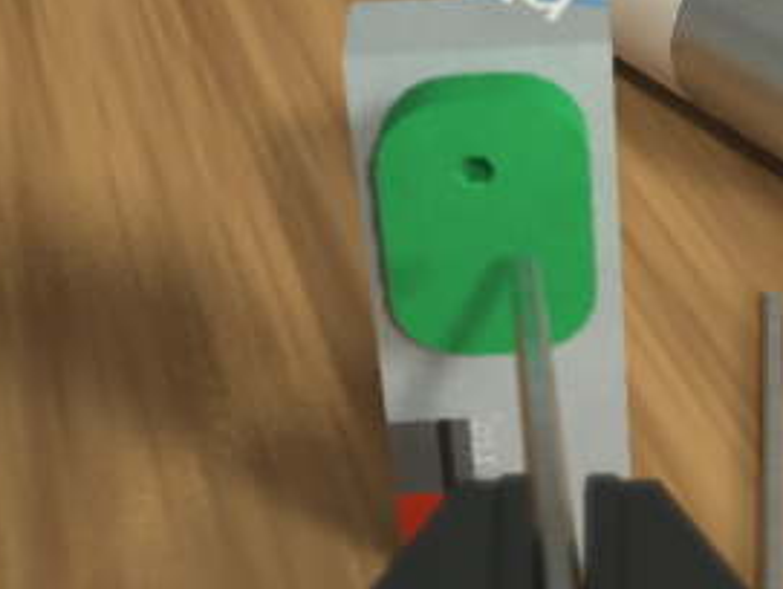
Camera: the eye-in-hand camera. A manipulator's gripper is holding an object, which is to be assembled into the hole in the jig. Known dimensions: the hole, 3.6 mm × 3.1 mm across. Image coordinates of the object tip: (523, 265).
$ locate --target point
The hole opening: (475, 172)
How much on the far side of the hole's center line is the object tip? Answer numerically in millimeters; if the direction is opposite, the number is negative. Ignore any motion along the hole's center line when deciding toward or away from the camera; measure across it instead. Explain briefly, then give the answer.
Tip at (523, 265), hole at (475, 172)
Gap along the axis ≈ 8.8 mm
Pushed straight in, it lands at (523, 210)
Its miss has a component of 38.1 px to the far side
Scale that way ≈ 8.37 px/mm
Offset = 38.1 / 8.37 = 4.6 mm
So: +4.6

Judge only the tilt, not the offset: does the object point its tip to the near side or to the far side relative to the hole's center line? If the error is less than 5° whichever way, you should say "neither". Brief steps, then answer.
If it were straight, the object would be seen about 37° from end-on
It's seen about 20° from end-on
Its tail end leans 37 - 20 = 17° to the near side, so its tip points to the far side
So: far side

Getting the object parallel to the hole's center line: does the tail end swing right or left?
left

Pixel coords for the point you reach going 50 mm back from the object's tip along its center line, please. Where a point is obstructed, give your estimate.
(551, 524)

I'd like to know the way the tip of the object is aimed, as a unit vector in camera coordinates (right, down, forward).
[-0.06, -0.18, 0.98]

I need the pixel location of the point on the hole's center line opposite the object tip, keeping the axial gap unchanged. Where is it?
(474, 225)
